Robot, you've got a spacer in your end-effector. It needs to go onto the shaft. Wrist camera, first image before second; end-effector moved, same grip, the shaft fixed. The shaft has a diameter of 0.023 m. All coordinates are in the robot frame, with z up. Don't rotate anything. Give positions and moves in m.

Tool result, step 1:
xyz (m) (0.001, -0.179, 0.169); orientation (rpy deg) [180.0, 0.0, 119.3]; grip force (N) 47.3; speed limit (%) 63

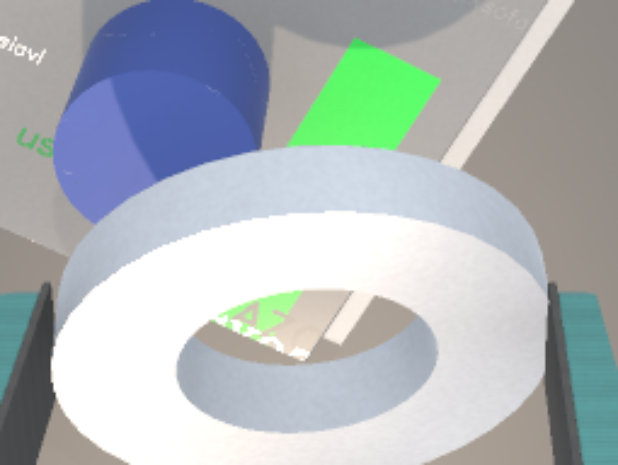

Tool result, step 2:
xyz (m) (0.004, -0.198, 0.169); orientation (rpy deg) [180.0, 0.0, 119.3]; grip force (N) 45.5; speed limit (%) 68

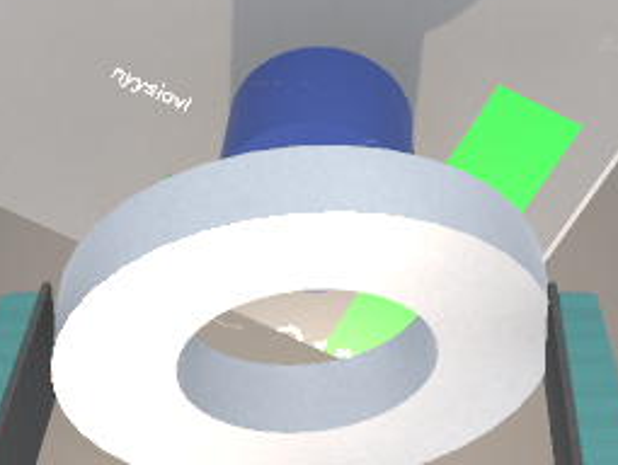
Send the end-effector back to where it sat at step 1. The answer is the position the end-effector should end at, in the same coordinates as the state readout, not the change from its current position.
(0.001, -0.179, 0.169)
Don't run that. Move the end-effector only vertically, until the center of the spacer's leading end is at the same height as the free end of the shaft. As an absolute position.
(0.004, -0.198, 0.153)
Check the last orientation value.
[180.0, 0.0, 119.3]
